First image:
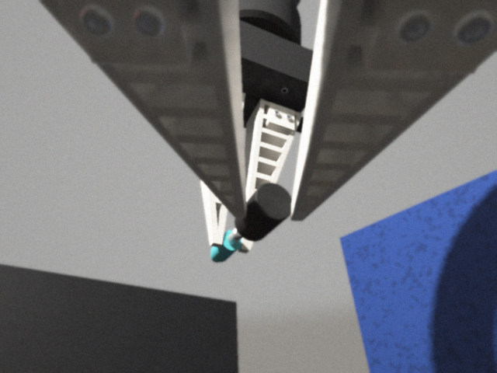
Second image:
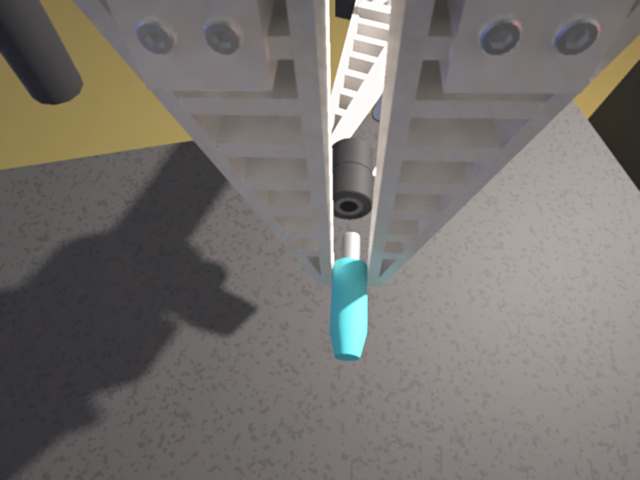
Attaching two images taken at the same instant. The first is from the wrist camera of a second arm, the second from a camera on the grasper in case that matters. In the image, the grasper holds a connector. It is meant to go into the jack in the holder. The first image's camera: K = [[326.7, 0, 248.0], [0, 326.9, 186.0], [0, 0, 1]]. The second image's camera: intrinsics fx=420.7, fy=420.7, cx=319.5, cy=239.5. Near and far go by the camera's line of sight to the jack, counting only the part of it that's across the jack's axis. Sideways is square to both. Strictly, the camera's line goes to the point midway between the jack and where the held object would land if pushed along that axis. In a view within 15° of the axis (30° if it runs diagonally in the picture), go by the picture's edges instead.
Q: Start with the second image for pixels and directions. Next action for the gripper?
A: Shift the connector 1.2 mm to the left and 0.6 mm further from the camera. Then slide it straight in.
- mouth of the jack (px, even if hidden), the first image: [251, 224]
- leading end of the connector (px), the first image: [239, 232]
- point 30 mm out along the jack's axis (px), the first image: [229, 246]
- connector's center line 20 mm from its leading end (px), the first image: [226, 246]
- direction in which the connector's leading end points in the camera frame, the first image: [0.36, -0.47, -0.81]
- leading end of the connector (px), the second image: [351, 235]
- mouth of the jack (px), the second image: [348, 206]
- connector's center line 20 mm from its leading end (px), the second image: [349, 293]
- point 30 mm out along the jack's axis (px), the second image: [345, 289]
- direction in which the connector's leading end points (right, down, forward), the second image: [0.07, -0.84, 0.53]
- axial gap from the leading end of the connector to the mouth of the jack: 11.6 mm
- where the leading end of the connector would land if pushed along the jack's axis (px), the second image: [352, 205]
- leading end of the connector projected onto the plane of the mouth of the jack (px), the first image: [249, 222]
